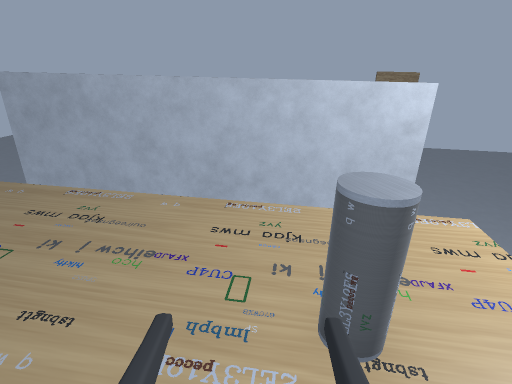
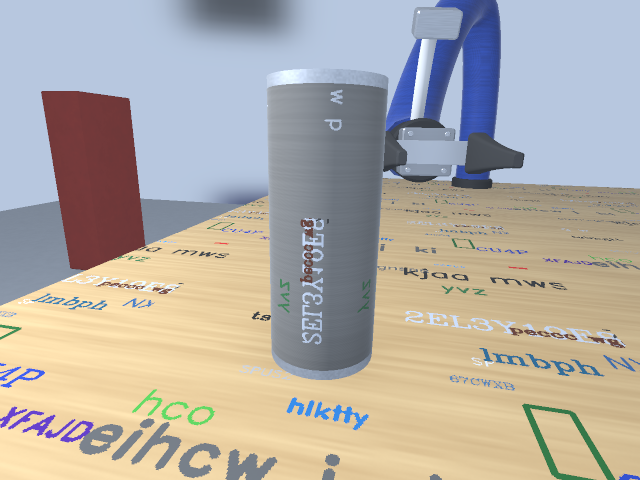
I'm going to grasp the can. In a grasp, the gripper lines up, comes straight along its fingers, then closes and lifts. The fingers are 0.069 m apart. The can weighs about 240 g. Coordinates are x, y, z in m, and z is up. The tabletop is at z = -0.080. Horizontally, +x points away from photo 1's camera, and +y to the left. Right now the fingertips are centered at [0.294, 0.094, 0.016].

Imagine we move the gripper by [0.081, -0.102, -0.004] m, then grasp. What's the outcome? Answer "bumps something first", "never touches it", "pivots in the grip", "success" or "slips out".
bumps something first

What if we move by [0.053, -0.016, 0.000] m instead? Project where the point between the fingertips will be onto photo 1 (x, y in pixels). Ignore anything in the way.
[277, 256]

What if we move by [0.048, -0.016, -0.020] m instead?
[275, 286]
